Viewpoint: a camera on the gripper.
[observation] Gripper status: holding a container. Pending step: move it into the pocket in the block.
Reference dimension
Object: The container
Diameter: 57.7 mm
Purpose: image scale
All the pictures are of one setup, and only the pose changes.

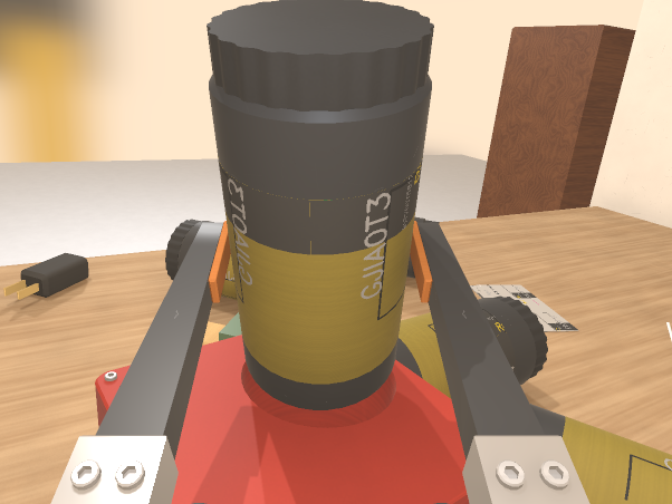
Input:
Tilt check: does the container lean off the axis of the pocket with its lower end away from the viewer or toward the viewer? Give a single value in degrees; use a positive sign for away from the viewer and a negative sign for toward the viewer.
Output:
+17

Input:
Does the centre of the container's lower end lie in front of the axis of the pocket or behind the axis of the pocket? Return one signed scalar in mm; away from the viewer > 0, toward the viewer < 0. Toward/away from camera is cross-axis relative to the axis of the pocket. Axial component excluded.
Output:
+4.1

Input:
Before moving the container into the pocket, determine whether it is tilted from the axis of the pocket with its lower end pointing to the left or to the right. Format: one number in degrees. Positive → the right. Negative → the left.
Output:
+3

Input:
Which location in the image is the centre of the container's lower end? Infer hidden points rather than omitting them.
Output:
(320, 348)

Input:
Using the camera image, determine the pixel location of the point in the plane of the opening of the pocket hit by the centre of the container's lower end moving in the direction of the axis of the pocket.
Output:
(318, 368)

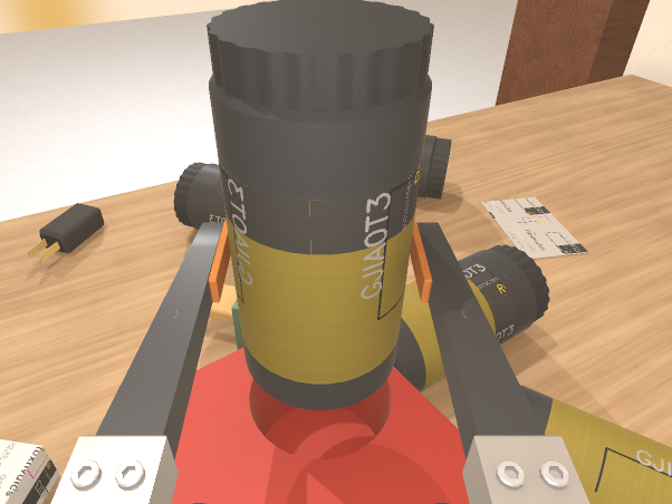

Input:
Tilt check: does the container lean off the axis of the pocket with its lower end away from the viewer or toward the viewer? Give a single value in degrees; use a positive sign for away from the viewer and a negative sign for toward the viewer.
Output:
0

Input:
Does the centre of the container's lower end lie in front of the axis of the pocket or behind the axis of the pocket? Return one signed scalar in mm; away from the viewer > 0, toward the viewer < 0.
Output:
0.0

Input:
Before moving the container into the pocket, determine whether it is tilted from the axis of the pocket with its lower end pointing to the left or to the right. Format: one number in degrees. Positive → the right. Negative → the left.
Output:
0

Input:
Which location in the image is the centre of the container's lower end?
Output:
(320, 348)

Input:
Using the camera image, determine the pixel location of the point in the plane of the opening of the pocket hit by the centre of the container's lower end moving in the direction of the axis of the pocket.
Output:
(320, 392)

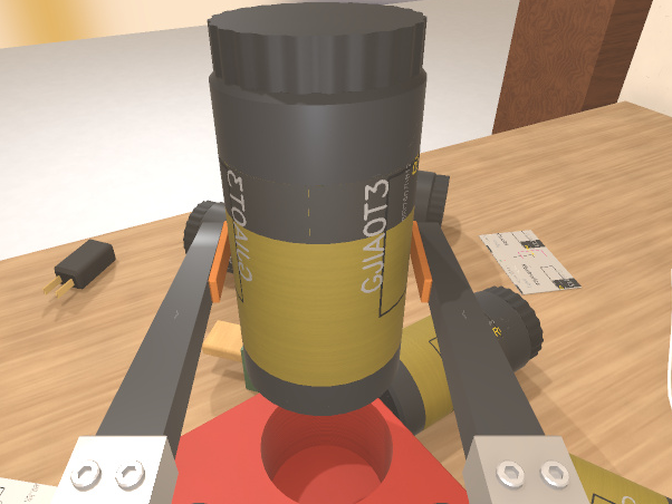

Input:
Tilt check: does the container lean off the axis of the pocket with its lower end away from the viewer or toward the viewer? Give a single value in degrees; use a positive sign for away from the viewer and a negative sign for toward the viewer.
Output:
-4

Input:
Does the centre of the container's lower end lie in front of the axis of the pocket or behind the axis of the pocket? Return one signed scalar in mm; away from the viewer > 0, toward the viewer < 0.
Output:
-1.5

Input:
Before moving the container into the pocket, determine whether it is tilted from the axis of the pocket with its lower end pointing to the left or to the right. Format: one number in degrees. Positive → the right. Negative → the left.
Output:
+1

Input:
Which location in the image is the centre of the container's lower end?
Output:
(322, 356)

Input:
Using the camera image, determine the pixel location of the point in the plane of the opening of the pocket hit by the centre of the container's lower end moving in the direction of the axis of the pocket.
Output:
(322, 444)

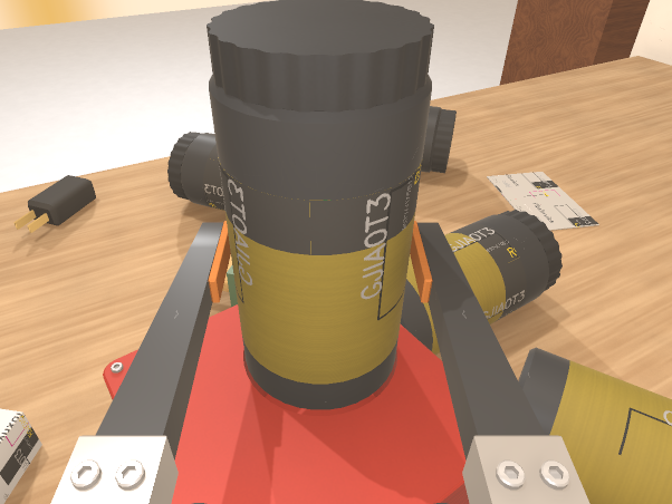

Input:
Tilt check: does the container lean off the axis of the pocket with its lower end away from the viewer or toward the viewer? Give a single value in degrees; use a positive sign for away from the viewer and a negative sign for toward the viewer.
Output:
0

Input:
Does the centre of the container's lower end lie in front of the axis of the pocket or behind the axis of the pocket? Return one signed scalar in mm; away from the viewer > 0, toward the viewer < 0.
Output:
+0.1

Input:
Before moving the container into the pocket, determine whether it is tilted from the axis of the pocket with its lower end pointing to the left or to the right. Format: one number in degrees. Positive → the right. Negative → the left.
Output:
0

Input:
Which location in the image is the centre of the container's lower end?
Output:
(320, 348)

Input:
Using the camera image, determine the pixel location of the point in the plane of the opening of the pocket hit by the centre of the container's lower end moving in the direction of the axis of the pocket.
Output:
(320, 348)
